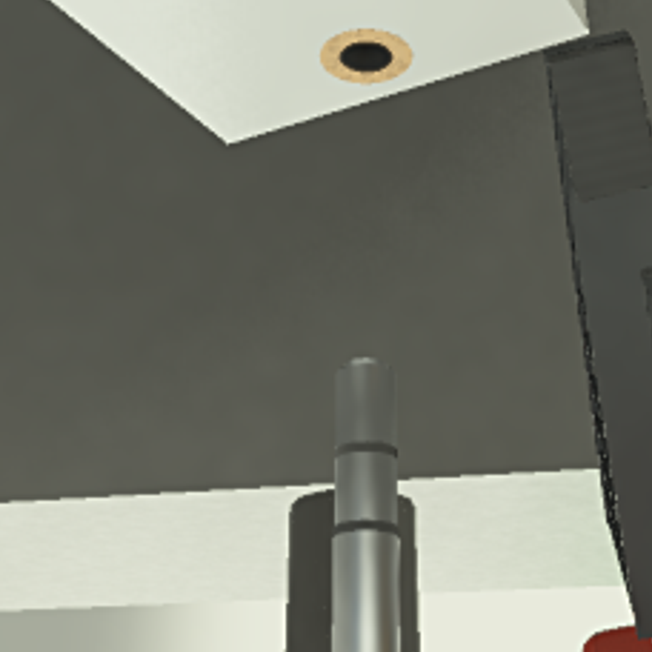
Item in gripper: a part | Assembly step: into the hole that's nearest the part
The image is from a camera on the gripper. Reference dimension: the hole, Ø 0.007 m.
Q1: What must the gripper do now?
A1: It's lined up and straight, so guide it straight in.
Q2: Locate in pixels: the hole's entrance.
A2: (366,57)
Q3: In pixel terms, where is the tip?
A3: (366,365)
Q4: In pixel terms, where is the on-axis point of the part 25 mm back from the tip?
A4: (366,623)
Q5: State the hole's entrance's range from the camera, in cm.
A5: 14.5 cm
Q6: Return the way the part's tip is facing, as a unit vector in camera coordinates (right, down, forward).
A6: [0.00, -0.80, 0.59]
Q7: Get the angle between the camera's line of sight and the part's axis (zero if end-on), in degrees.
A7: 69.5°
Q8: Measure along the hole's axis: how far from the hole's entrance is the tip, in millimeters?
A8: 41.1 mm
